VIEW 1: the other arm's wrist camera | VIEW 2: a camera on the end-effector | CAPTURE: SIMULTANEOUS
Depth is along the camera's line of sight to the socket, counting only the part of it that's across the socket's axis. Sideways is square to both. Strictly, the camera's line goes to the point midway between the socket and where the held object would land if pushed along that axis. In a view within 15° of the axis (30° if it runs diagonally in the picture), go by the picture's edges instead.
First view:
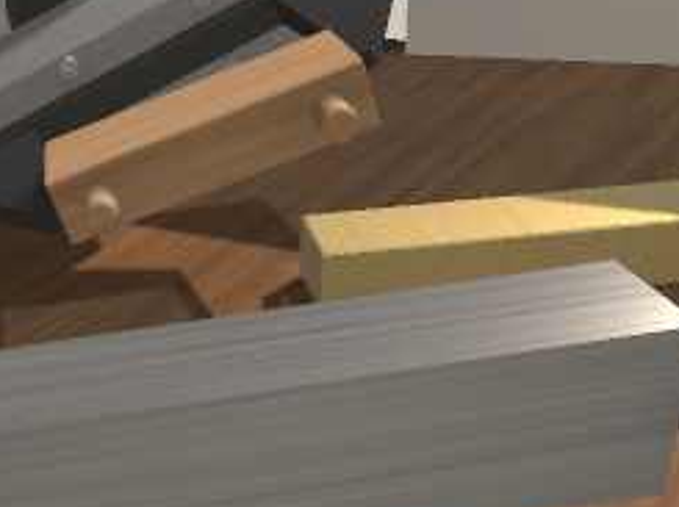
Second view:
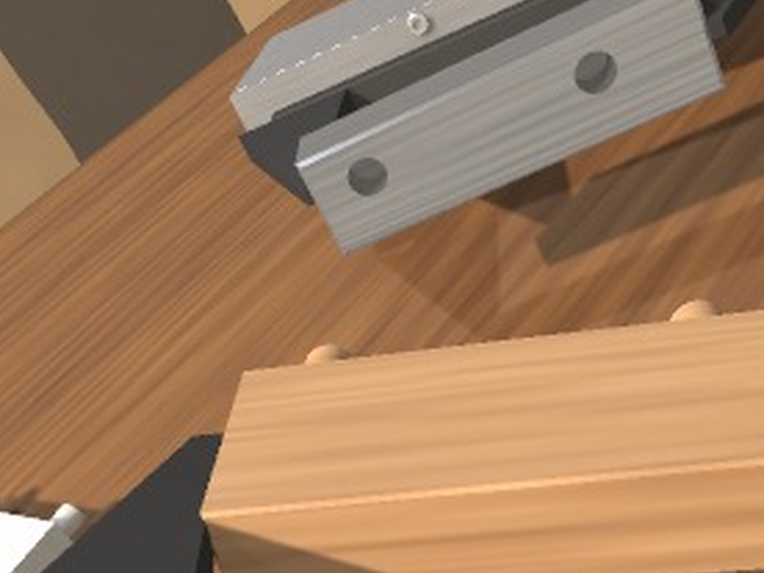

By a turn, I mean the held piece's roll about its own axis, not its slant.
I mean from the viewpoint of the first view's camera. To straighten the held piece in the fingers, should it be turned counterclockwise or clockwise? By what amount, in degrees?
Counterclockwise, 5°
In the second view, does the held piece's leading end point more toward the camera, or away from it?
Away
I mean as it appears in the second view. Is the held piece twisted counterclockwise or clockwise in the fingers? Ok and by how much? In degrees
Counterclockwise, 5°
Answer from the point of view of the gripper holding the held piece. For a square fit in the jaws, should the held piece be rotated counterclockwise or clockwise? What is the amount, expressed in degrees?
Clockwise, 5°
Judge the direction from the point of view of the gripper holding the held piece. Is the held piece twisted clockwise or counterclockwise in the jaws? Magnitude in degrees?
Counterclockwise, 5°
